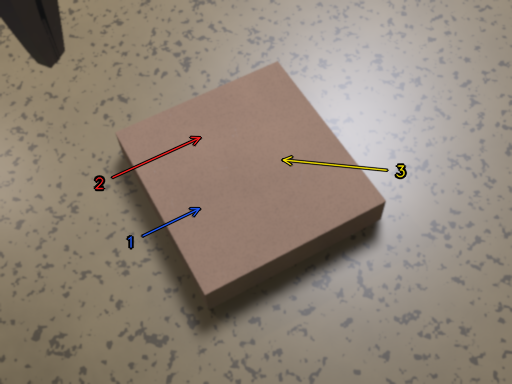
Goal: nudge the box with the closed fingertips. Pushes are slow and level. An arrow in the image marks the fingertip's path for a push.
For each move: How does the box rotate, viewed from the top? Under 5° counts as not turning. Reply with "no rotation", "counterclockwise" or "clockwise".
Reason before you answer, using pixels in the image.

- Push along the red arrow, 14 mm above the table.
Center of mass: (246, 175)
Path: (112, 177) to (199, 137)
Looking along the push, its line passes 56 mm left of the center of mass.
Pushing on the left turns it clockwise.
Answer: clockwise
